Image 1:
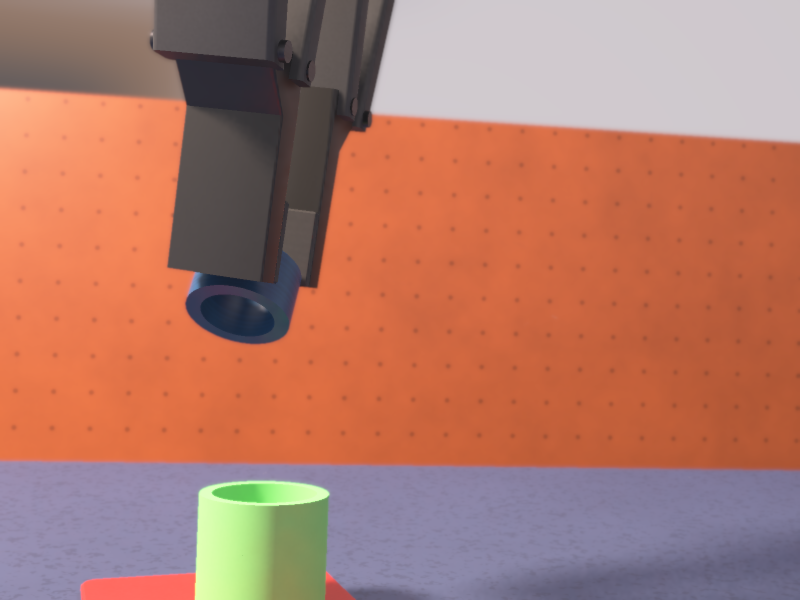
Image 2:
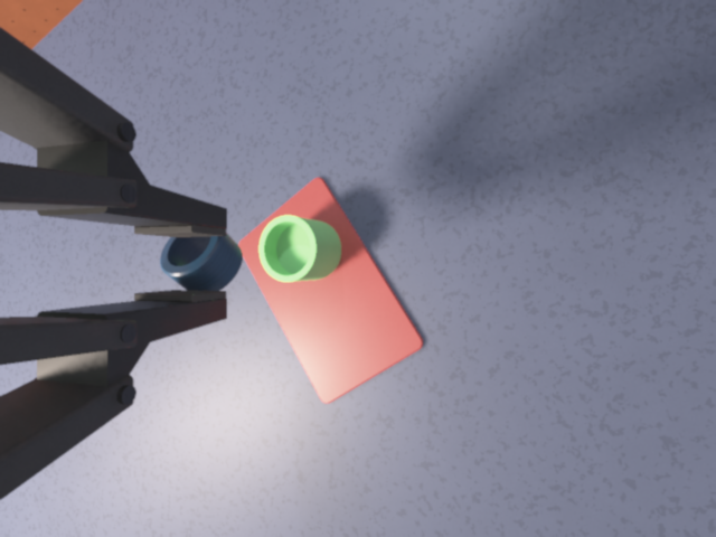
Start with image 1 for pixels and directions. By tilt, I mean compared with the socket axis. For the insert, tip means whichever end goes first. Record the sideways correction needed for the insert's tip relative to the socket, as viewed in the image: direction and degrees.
Right, 11.3°
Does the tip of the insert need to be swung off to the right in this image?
Yes.
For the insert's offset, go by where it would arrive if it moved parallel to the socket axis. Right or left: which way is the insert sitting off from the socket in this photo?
left
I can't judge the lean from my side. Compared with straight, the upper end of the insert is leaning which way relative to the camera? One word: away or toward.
away
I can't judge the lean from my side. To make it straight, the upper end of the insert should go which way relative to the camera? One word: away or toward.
toward
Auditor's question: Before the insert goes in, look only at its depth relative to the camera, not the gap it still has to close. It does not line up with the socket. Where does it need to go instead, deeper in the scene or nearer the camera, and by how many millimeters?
Deeper in the scene, 6.0 mm
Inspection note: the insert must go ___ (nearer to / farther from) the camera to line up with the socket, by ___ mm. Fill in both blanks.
Farther from, 6.0 mm
